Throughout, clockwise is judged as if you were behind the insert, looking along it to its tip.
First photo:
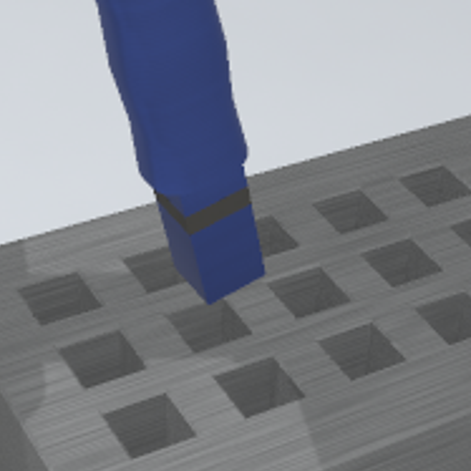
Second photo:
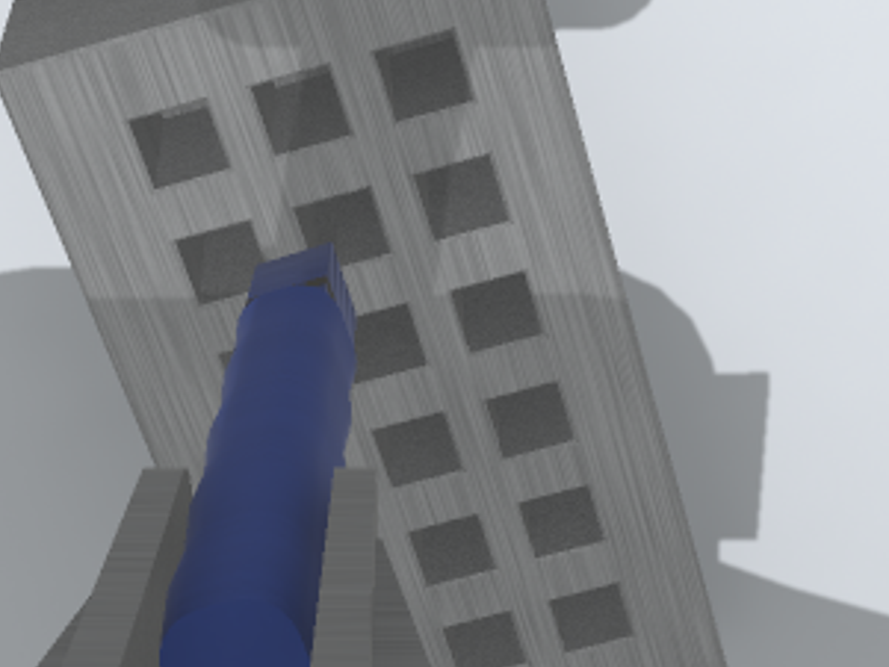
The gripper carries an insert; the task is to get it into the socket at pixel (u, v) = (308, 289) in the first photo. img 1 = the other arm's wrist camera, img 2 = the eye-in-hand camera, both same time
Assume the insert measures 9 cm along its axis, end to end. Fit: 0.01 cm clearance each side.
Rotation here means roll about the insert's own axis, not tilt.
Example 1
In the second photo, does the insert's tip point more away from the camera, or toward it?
away
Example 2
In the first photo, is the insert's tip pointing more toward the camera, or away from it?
away
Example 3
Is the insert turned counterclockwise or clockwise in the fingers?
counterclockwise
